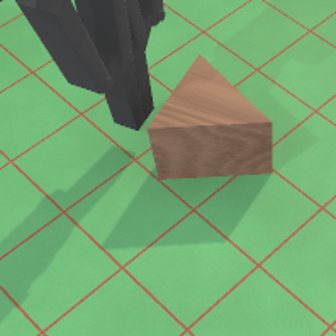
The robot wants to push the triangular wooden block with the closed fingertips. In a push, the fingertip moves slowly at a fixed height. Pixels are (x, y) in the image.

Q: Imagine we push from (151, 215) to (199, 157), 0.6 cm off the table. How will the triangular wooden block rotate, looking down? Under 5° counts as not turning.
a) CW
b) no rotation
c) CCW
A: a
